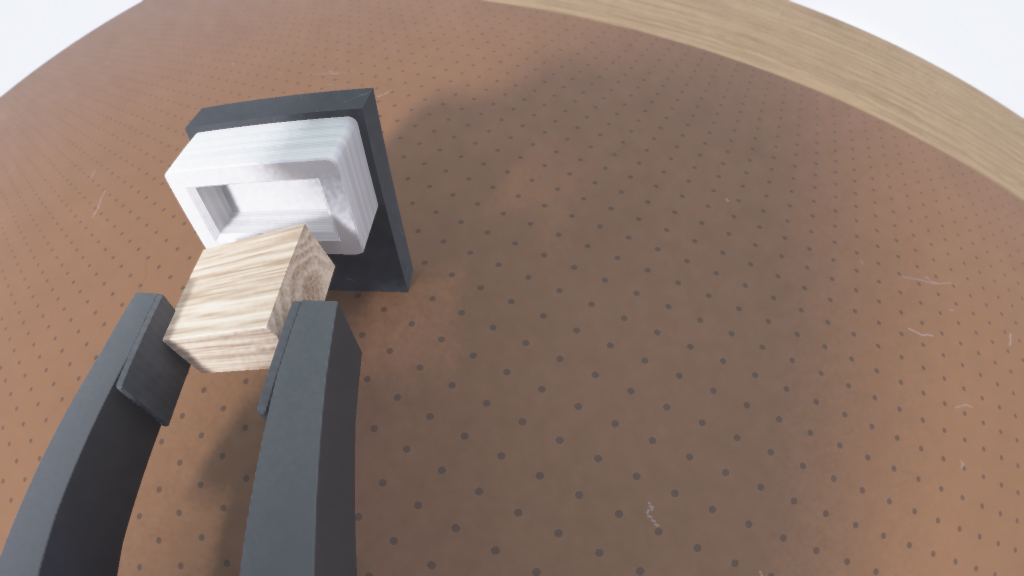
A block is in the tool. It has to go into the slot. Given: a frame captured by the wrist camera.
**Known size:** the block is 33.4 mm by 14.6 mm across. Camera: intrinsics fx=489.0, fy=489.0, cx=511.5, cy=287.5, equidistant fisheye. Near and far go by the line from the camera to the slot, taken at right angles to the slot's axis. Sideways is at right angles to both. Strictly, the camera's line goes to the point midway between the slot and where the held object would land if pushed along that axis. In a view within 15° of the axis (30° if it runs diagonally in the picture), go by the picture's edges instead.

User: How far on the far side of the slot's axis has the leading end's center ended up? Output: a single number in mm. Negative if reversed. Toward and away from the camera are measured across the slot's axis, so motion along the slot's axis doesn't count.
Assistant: +4.3
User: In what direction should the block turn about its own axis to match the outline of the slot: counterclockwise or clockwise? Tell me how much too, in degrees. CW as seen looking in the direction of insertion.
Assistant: Clockwise, 13°
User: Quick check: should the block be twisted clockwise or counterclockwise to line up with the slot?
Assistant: clockwise
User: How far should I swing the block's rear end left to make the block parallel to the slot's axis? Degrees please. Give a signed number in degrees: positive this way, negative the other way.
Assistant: +1
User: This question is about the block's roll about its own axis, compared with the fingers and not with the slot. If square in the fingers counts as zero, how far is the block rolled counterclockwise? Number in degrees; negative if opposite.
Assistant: +13
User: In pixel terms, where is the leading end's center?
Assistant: (266, 256)
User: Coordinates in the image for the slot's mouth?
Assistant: (260, 213)
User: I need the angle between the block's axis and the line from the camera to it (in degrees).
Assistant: 54°
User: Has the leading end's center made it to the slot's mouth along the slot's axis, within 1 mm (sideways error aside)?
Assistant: No
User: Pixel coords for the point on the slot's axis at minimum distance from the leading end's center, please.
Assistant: (248, 236)
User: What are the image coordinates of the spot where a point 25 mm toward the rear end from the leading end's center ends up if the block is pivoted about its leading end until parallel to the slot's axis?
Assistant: (230, 342)
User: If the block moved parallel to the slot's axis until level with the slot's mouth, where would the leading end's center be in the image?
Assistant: (276, 233)
